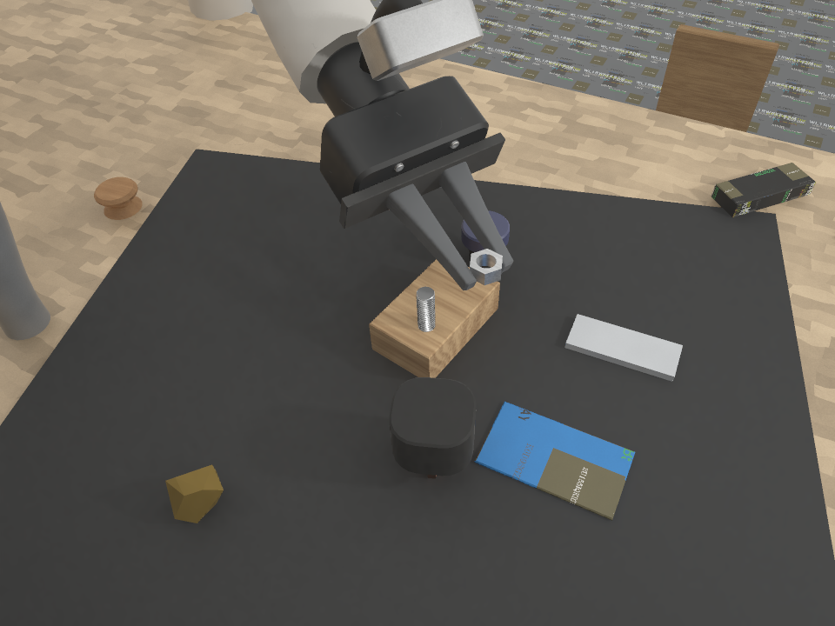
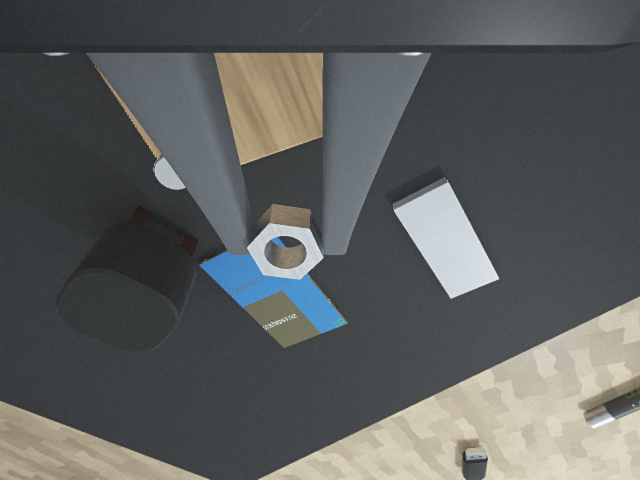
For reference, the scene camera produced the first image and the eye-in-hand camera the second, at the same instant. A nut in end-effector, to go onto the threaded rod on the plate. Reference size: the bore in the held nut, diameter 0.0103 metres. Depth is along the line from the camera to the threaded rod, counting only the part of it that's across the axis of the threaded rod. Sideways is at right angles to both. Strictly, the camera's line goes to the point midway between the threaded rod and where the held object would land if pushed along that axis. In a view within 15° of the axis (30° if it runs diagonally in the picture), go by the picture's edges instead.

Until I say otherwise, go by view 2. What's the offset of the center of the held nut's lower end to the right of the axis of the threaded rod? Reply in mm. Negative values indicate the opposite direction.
31.7

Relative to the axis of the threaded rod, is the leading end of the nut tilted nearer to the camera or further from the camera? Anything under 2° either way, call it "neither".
neither
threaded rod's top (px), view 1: (425, 293)
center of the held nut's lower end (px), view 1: (485, 272)
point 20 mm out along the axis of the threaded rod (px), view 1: (424, 265)
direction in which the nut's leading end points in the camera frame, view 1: [0.03, 0.66, 0.75]
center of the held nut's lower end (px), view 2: (287, 232)
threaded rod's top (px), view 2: (172, 173)
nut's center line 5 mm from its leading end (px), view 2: (286, 244)
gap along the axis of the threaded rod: 8.4 mm
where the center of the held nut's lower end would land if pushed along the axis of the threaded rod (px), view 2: (289, 213)
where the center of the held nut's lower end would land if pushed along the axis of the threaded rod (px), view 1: (484, 284)
